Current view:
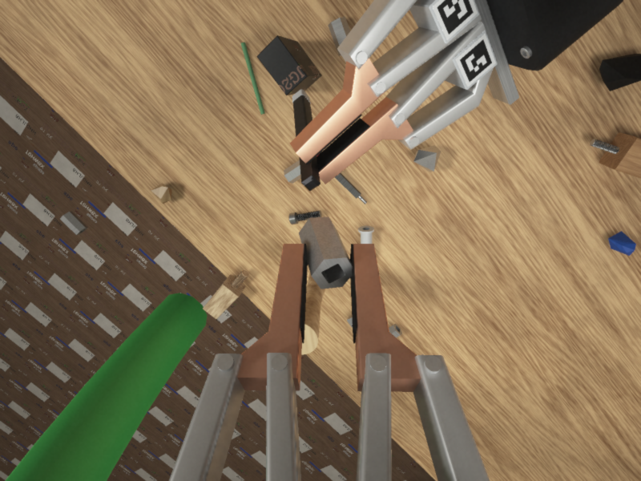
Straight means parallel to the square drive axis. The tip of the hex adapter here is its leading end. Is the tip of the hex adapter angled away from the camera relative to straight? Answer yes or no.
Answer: yes

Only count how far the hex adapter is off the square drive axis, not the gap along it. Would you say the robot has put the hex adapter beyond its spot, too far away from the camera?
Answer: Yes

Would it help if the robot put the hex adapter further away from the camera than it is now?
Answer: No

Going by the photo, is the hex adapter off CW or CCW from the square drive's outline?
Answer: It's off 12° CW.

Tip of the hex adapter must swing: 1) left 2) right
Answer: 2

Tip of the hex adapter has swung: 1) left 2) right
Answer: 1
